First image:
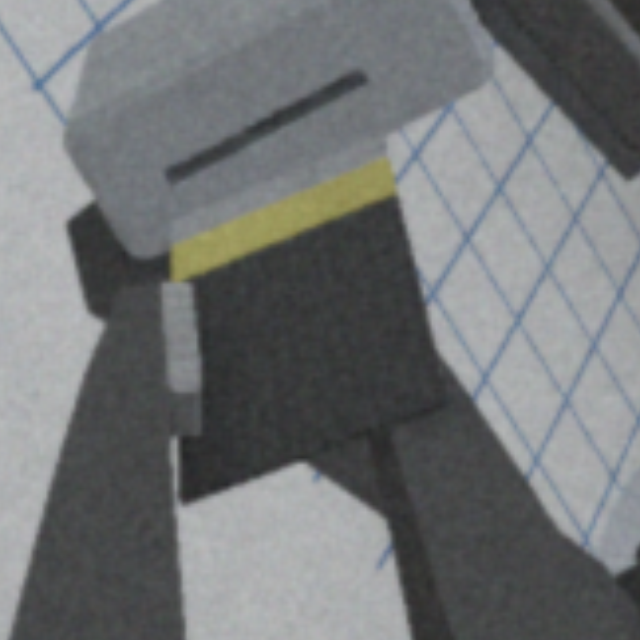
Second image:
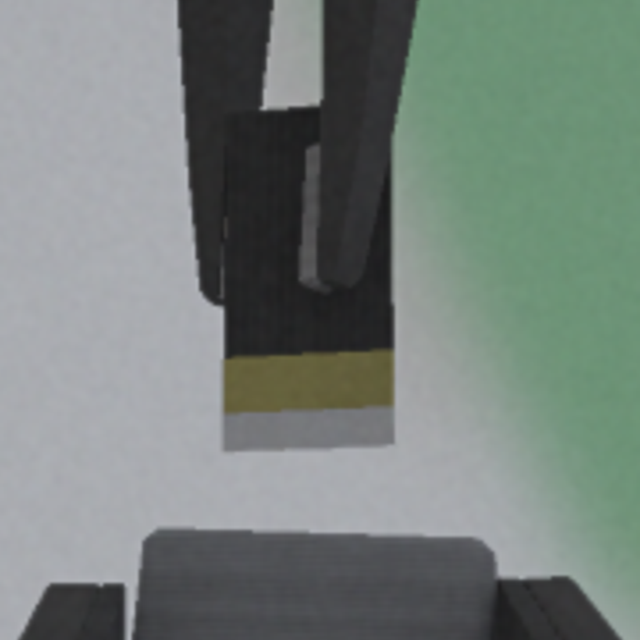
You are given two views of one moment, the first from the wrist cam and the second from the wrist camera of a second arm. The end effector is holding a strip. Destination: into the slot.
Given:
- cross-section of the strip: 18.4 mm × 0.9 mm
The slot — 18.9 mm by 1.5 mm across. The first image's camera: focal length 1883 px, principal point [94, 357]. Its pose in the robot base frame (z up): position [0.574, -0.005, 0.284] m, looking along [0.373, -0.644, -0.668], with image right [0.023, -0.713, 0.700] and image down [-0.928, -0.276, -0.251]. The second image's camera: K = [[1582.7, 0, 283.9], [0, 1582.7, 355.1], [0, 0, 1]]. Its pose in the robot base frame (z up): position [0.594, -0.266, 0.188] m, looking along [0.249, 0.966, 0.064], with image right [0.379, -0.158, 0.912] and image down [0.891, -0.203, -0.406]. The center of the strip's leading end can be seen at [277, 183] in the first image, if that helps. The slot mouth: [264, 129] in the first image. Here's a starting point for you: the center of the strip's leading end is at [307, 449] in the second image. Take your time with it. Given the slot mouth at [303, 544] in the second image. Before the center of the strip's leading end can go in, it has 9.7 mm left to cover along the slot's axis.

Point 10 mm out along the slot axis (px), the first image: [266, 163]
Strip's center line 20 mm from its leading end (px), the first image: [293, 310]
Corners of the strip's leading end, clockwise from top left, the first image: [170, 222], [382, 133], [386, 143], [175, 231]
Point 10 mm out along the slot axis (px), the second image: [310, 452]
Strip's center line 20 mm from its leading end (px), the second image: [307, 264]
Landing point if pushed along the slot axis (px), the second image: [300, 539]
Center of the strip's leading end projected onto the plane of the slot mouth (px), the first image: [274, 148]
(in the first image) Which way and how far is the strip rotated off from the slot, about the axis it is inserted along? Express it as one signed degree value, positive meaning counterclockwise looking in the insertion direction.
-4.3°
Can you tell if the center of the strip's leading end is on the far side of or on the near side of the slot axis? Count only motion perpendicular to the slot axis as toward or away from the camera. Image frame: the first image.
Far side
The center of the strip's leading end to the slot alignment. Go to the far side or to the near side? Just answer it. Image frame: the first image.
Near side
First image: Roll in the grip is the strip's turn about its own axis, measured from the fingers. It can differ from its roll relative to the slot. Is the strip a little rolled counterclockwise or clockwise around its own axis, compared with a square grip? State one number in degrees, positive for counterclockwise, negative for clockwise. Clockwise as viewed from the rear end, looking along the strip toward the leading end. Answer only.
26.4
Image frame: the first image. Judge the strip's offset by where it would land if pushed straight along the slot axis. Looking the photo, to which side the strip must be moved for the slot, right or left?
Left
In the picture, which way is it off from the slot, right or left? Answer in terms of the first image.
right
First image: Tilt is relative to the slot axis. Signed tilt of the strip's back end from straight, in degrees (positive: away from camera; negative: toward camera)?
+9.5°
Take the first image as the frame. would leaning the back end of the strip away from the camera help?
no
